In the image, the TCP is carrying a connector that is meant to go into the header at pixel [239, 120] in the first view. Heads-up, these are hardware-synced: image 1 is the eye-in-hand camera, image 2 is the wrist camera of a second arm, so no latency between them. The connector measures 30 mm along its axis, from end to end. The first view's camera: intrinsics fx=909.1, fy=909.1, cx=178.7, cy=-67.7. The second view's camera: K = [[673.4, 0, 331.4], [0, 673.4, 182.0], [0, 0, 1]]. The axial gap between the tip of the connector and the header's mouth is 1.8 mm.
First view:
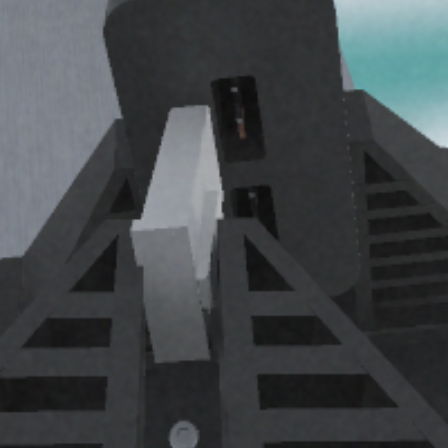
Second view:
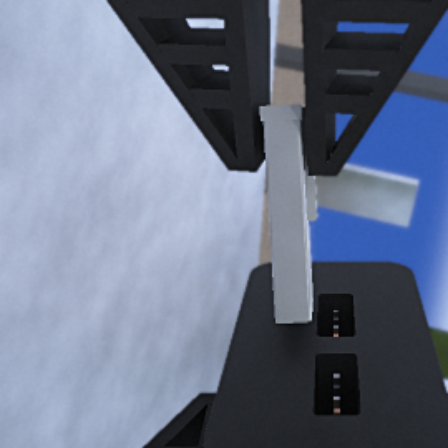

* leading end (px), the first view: (196, 152)
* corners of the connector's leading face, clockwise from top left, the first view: (169, 107), (208, 103), (223, 196), (185, 199)
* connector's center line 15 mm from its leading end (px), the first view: (185, 214)
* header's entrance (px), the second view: (335, 313)
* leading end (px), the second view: (295, 312)
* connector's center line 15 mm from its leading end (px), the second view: (289, 210)
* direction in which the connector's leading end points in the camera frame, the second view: [0.06, 1.00, 0.05]
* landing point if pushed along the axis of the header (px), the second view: (295, 323)
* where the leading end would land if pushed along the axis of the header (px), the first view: (196, 143)
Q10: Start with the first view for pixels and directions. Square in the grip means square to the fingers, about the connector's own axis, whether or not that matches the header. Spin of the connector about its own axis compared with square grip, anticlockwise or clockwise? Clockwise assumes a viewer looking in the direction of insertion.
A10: anticlockwise
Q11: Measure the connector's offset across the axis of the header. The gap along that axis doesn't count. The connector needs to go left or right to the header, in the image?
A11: Right
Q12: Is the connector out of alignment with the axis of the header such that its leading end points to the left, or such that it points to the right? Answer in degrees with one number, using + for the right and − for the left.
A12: 5
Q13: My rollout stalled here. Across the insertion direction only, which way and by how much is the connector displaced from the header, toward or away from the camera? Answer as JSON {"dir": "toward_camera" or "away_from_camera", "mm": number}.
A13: {"dir": "away_from_camera", "mm": 3.5}
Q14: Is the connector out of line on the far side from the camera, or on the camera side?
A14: On the far side from the camera, 3.5 mm.
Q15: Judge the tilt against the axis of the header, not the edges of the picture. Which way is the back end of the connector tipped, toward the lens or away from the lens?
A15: Toward the lens
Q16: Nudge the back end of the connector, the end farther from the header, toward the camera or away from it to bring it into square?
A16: Away from it
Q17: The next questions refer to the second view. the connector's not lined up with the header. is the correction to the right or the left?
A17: to the right
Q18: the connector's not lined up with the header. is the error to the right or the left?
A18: to the left
